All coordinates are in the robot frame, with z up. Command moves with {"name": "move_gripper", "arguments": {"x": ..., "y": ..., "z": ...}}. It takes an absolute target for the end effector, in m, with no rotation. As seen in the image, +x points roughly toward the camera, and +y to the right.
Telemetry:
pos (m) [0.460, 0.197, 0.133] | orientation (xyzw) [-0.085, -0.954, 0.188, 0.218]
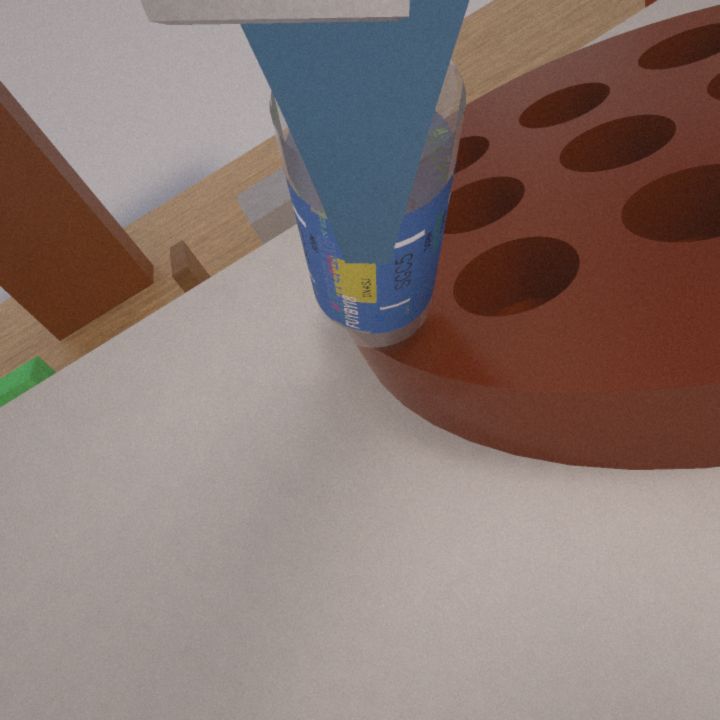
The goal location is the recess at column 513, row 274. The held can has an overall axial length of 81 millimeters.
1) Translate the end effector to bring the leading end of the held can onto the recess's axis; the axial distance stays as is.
{"name": "move_gripper", "arguments": {"x": 0.460, "y": 0.242, "z": 0.133}}
